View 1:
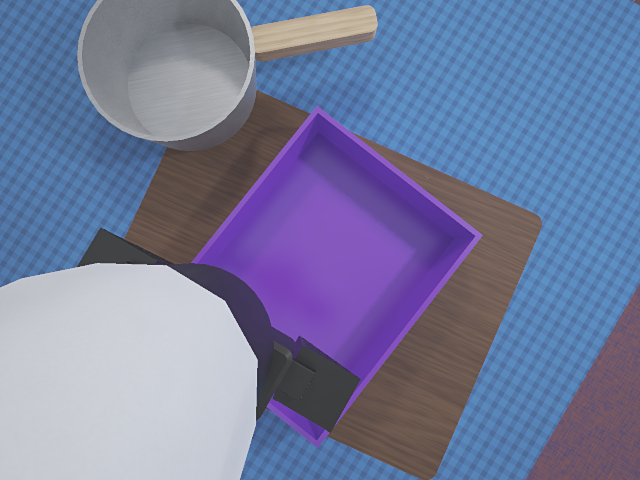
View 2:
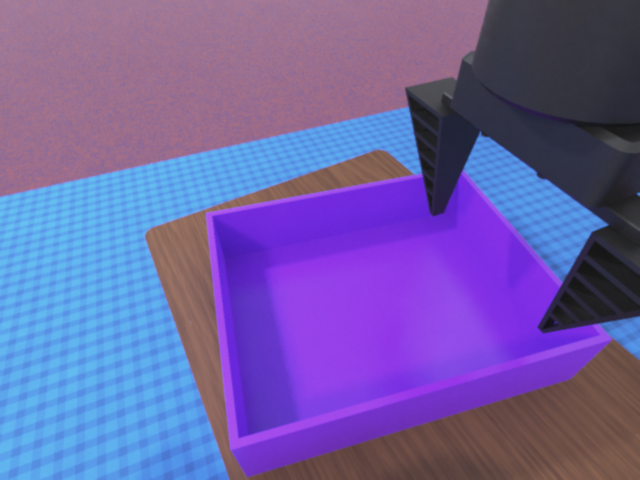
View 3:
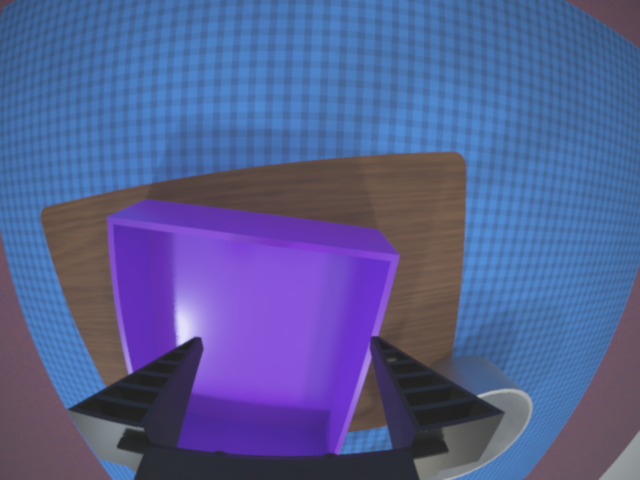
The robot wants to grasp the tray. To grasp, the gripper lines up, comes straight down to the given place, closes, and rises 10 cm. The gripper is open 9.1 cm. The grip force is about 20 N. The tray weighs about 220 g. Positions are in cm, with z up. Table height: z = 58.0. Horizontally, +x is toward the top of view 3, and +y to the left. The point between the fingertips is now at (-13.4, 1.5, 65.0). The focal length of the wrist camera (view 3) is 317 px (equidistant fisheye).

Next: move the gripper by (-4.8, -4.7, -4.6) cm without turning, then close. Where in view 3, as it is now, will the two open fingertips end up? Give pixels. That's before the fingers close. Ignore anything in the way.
(292, 359) and (413, 352)

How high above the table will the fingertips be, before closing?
2.3 cm

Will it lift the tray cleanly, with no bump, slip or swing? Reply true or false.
true
